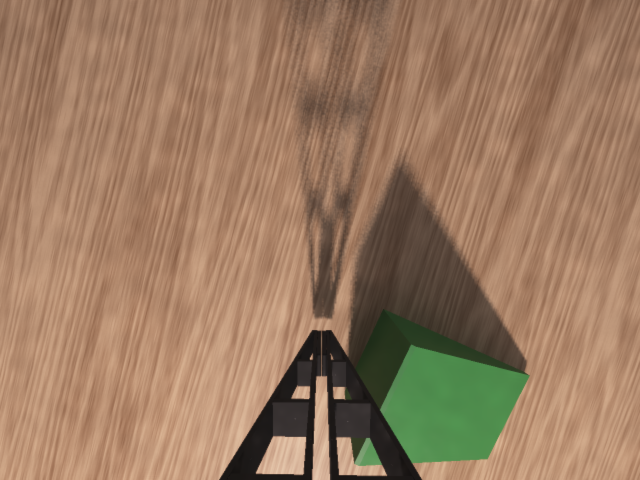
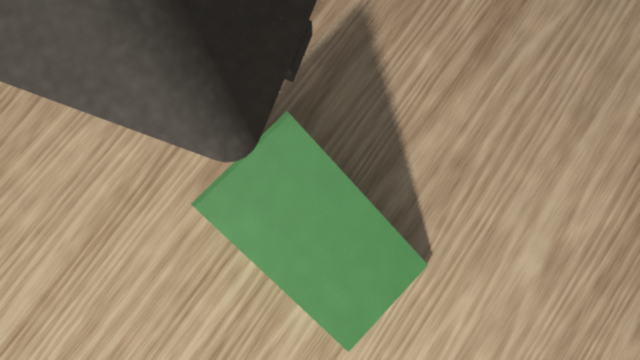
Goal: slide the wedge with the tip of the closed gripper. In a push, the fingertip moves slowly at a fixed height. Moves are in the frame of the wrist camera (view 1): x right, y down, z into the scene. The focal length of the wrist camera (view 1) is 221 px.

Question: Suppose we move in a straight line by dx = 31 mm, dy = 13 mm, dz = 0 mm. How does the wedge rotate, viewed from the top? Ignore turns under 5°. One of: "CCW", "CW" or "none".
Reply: none
